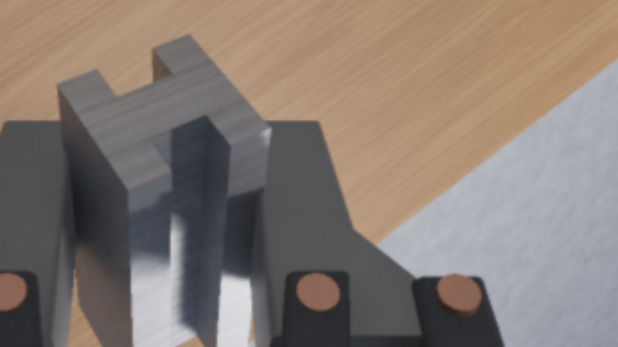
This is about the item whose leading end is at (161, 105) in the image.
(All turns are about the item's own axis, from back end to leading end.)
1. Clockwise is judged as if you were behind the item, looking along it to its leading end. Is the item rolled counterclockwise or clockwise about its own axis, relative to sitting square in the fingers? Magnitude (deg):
Clockwise, 29.1°
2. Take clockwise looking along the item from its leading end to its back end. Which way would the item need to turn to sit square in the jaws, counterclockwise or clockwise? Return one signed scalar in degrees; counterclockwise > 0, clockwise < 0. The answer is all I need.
-29.1
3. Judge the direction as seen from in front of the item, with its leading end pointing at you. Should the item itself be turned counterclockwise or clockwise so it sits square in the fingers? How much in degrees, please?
Clockwise, 29.1°
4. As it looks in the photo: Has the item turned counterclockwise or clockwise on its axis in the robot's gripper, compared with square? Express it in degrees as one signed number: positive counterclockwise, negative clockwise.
+29.1
